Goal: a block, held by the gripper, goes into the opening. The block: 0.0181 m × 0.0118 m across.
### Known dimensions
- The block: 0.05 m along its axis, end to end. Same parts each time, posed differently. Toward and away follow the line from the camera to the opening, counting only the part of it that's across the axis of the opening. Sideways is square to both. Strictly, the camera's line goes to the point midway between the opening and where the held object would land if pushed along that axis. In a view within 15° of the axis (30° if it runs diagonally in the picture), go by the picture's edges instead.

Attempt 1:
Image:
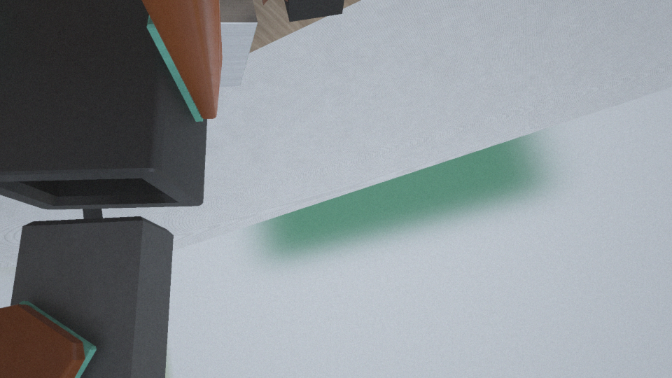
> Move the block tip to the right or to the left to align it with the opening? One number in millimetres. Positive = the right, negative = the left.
-2

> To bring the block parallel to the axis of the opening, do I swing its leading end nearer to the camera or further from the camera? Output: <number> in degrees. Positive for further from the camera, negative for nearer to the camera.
-2

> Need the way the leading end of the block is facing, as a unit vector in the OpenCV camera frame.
[-0.04, -0.96, 0.28]

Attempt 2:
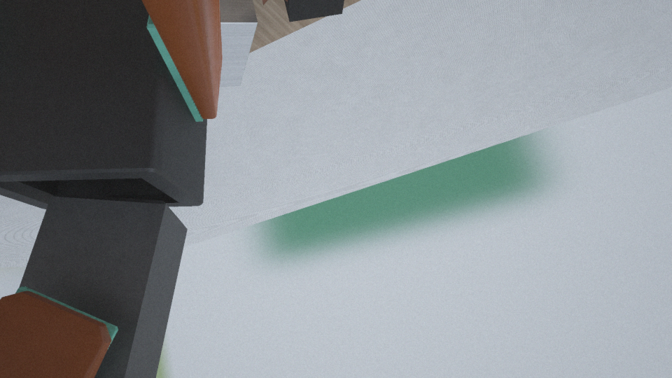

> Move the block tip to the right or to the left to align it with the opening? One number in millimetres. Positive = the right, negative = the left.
-5

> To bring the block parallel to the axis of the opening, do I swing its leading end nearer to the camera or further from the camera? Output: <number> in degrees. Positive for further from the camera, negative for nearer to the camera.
-6

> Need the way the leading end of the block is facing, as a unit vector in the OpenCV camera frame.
[0.07, -0.91, 0.41]

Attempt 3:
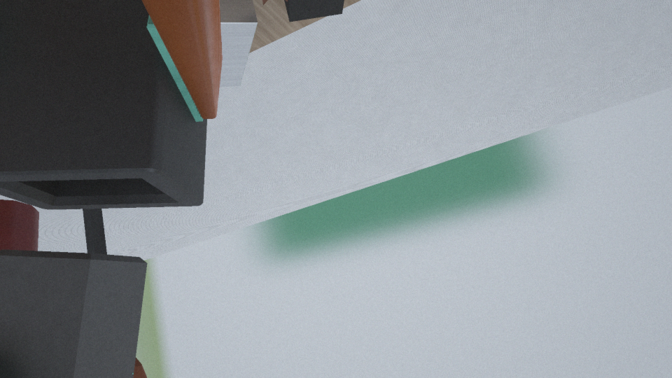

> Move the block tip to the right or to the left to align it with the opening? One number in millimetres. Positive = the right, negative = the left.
2

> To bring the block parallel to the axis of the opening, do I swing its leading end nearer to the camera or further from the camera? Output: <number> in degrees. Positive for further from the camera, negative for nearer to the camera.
5

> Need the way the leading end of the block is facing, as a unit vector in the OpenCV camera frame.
[0.05, -0.98, 0.19]
